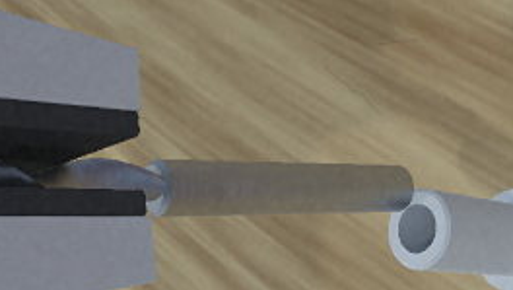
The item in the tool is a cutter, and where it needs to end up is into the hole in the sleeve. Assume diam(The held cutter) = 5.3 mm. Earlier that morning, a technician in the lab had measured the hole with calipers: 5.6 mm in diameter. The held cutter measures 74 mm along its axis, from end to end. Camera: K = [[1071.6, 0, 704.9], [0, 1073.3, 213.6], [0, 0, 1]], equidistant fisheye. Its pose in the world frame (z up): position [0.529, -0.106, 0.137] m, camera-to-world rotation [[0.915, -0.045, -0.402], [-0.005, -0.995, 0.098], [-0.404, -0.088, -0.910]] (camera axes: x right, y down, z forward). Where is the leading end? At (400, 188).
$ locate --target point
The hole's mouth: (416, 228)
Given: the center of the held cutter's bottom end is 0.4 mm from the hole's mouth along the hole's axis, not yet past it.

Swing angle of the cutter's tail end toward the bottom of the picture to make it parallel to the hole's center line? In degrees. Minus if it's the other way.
-6
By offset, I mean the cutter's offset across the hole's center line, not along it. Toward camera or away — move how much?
3.0 mm toward the camera.
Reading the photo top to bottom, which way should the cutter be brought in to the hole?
Toward the bottom
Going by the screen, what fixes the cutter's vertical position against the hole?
Bring it lower
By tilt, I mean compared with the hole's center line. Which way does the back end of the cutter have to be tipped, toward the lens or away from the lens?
Toward the lens
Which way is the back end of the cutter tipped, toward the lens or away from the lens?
Away from the lens
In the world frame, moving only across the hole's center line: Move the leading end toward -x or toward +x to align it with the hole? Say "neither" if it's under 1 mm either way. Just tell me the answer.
+x
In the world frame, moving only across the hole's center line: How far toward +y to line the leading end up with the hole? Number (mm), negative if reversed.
-4.6
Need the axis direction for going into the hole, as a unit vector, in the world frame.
[0.00, 0.00, -1.00]
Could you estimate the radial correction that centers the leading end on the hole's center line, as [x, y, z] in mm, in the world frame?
[2.3, -4.6, 0.0]
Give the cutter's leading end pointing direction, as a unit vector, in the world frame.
[0.07, 0.10, -0.99]
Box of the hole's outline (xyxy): [398, 203, 436, 253]
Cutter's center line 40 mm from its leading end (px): (91, 188)
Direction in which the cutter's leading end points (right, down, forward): [0.46, -0.02, 0.89]
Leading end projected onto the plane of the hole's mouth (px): (402, 188)
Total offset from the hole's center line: 5.1 mm
